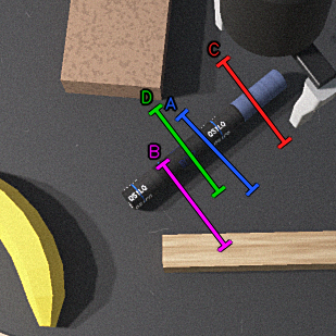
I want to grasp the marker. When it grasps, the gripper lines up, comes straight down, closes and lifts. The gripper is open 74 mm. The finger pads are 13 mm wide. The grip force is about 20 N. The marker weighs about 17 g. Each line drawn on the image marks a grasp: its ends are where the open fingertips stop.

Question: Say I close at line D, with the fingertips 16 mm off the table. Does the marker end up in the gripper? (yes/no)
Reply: no
